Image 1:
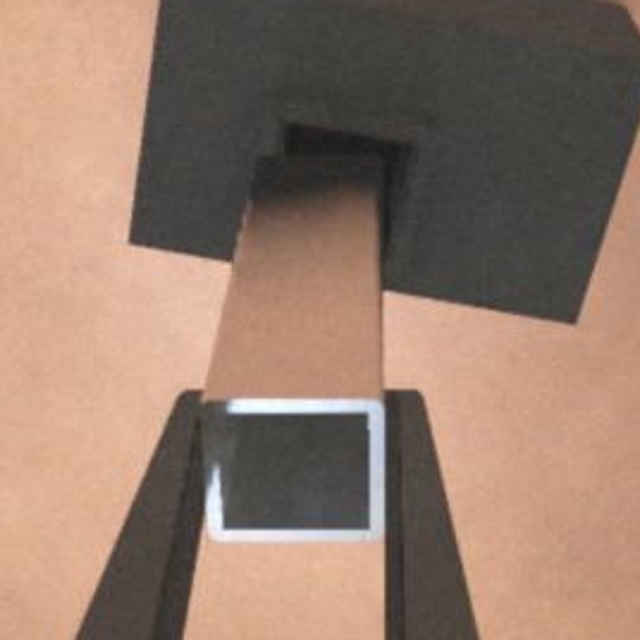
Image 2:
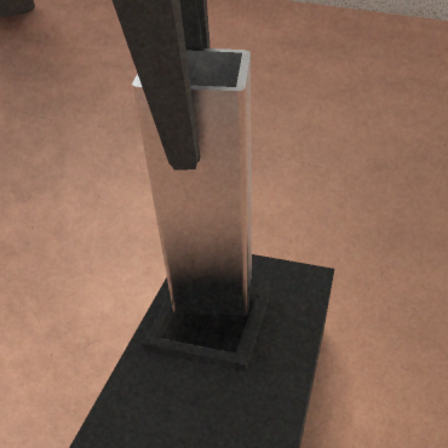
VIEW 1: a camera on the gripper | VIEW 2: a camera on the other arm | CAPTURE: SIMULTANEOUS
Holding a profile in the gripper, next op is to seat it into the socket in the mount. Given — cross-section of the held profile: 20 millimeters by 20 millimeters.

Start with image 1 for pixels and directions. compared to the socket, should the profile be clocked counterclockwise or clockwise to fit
clockwise

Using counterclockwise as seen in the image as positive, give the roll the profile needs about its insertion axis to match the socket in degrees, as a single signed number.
-11

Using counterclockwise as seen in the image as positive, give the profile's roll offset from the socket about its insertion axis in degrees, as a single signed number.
11

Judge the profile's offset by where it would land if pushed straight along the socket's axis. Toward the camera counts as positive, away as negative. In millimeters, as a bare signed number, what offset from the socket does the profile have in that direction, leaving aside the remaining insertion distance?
1

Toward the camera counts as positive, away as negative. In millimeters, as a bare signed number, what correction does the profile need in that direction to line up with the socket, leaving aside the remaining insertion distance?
-1

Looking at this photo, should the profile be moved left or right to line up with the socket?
It should be moved right.

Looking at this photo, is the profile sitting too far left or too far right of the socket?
It's sitting too far left.

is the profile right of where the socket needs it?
no
